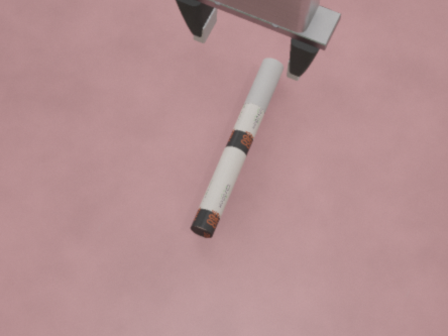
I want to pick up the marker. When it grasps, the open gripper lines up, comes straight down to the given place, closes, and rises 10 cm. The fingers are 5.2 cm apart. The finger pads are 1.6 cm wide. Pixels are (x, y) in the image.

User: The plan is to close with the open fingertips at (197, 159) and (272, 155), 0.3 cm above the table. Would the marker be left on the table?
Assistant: No.
